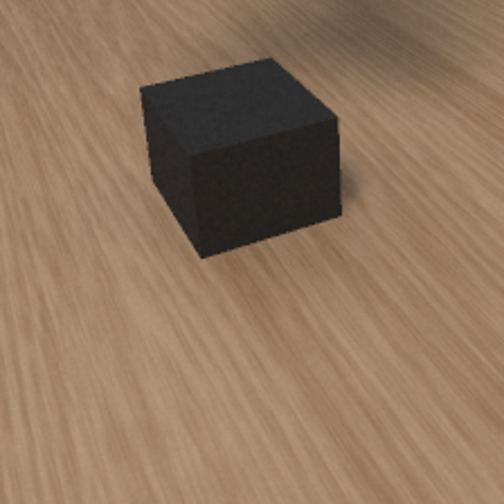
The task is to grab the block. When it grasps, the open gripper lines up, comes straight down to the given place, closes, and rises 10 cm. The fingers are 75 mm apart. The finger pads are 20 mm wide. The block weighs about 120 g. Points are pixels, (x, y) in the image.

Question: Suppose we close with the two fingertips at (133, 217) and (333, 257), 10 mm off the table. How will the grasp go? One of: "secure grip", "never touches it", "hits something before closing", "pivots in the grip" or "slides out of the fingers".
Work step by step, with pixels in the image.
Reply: Way in: clear.
The fingers overlap it by 32 mm from their tips.
They meet a corner or a slope.
That's too steep for friction to hold.
Answer: slides out of the fingers
